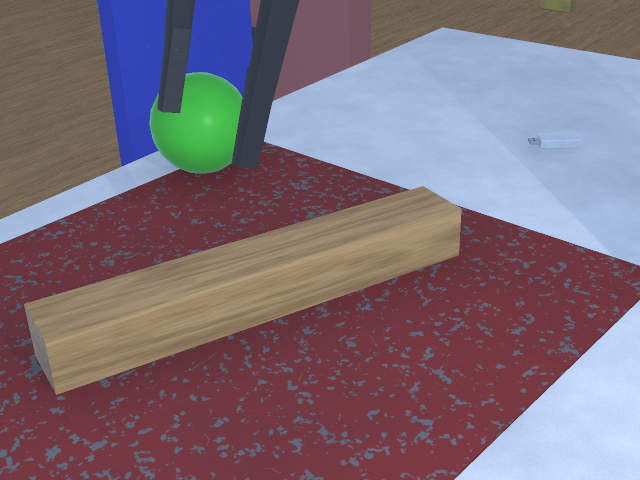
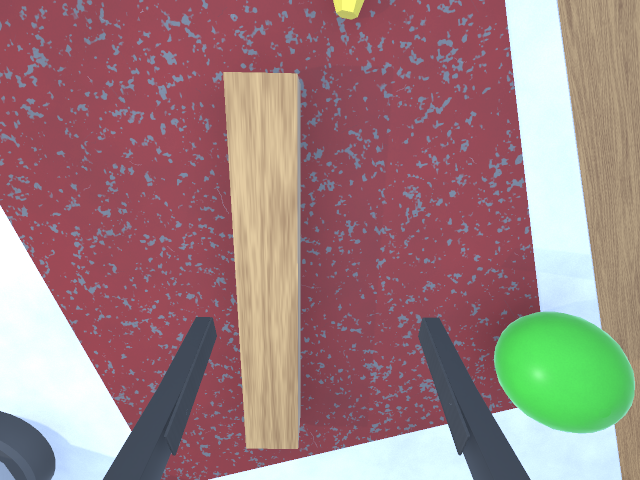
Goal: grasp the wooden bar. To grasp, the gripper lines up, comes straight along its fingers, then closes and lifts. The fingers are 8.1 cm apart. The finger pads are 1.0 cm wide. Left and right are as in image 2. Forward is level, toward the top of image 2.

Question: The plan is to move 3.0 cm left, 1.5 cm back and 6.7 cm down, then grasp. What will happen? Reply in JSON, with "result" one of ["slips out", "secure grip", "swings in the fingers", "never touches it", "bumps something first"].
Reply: {"result": "secure grip"}
